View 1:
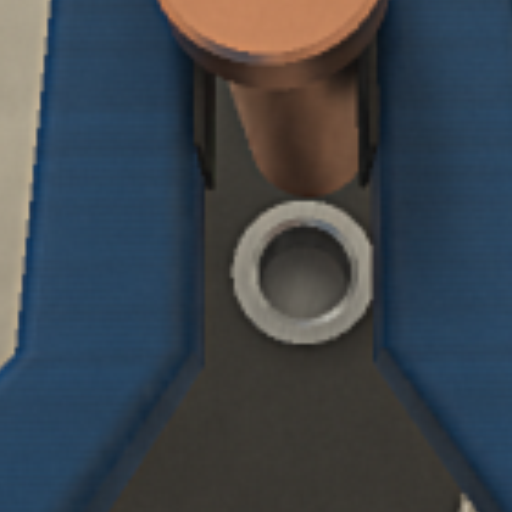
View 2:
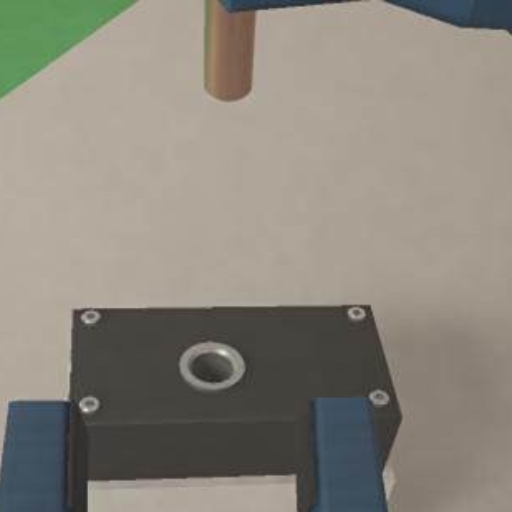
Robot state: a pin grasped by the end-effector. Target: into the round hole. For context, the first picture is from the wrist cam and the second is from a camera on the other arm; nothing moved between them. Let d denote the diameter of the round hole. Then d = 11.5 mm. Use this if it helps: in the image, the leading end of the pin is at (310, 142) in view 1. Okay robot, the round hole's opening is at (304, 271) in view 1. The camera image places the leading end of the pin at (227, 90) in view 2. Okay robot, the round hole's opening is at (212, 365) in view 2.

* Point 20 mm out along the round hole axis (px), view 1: (305, 250)
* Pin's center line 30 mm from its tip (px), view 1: (285, 26)
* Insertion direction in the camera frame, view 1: [-0.02, 0.26, 0.97]
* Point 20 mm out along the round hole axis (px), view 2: (216, 309)
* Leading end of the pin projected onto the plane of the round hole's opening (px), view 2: (208, 366)
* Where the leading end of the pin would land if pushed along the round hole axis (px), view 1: (303, 262)
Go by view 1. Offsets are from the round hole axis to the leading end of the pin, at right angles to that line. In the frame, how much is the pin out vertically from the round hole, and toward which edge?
1.1 mm, toward the top edge
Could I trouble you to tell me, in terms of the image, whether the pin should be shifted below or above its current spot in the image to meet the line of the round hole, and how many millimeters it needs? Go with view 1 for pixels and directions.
Below, 1.1 mm
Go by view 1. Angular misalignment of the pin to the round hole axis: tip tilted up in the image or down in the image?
Down
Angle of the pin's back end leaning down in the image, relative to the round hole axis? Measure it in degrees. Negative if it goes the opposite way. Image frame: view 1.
-4
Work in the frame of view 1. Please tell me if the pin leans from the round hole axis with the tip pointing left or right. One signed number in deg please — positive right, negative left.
+4
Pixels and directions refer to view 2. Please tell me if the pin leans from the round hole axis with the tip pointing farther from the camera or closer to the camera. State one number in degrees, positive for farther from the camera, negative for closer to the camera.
+5
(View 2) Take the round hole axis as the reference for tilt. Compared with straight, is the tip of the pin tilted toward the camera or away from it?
The tip is tilted 5° away from the camera.
